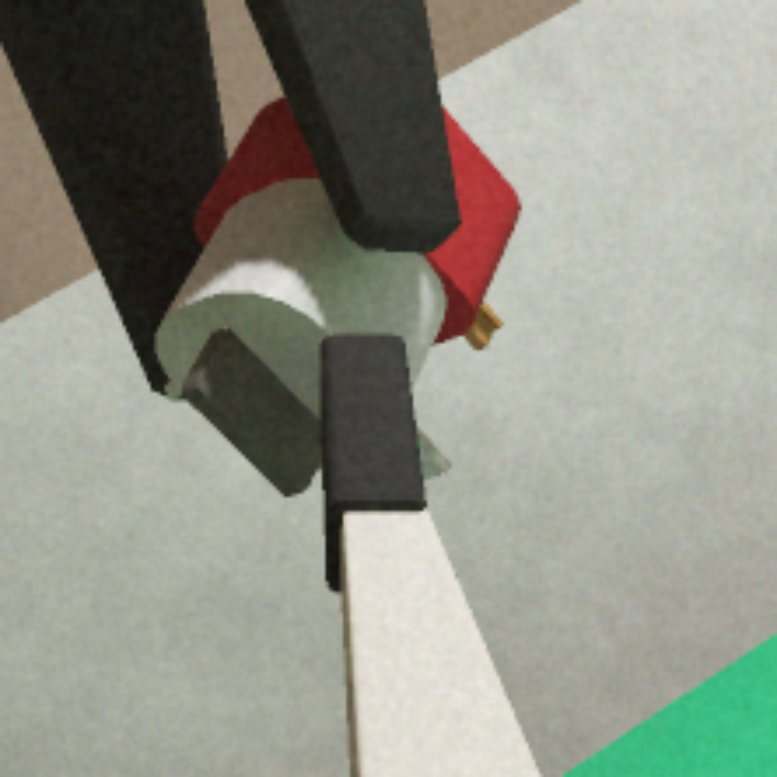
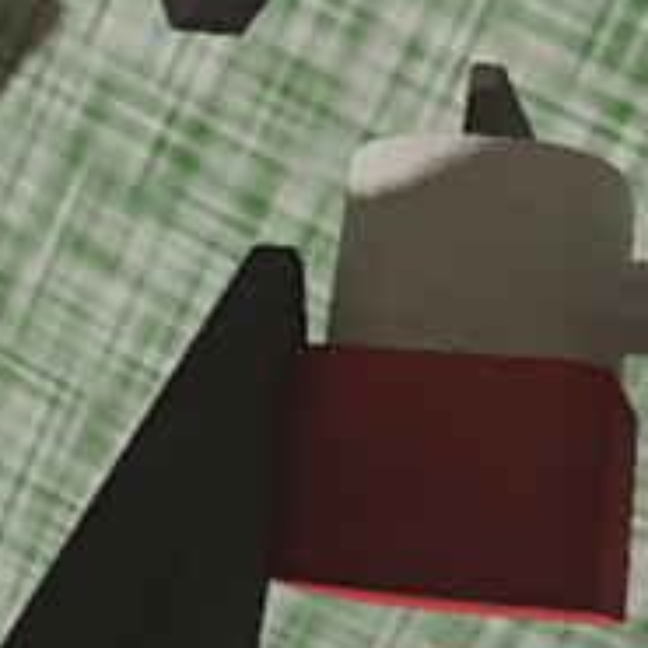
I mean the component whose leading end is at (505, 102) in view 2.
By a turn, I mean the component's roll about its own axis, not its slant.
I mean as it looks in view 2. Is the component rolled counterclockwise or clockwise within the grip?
Counterclockwise
